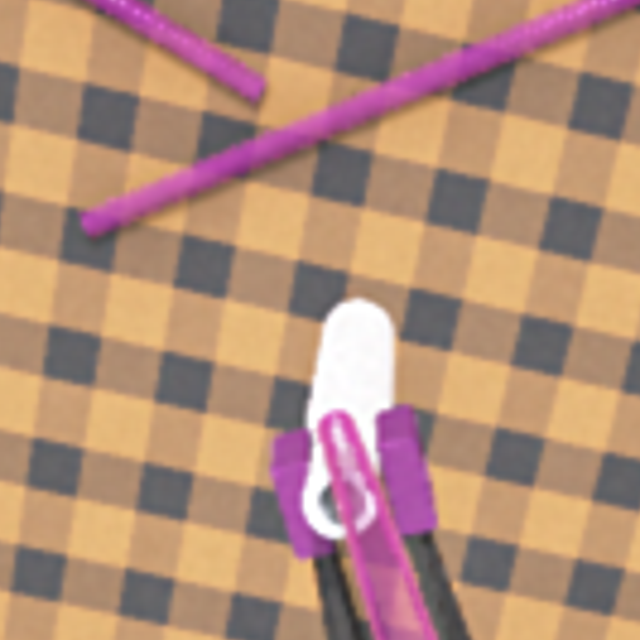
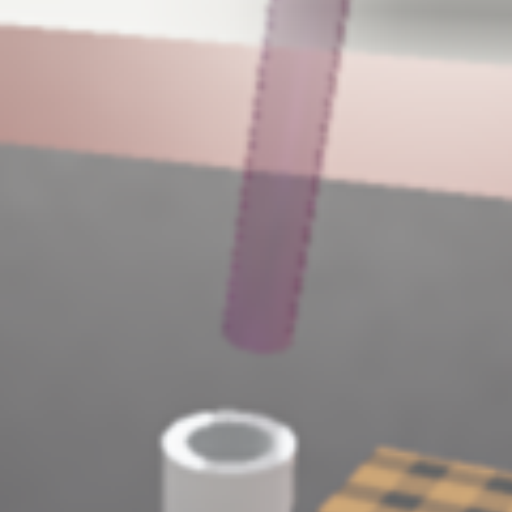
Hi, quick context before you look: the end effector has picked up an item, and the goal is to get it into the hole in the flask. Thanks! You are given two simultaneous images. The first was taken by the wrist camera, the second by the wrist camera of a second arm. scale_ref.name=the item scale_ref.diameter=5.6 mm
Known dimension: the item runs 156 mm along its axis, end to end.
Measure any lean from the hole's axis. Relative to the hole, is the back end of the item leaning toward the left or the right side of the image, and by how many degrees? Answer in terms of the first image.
Toward the right side, 6 degrees
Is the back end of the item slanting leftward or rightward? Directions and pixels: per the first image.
It slants rightward.
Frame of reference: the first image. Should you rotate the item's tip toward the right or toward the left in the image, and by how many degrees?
Toward the right, 6°
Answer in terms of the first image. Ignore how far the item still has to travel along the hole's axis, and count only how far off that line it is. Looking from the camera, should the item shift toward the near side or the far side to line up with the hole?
Far side
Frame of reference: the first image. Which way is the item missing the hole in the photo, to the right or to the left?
It's missing it to the left.
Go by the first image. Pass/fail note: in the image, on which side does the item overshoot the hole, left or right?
Left
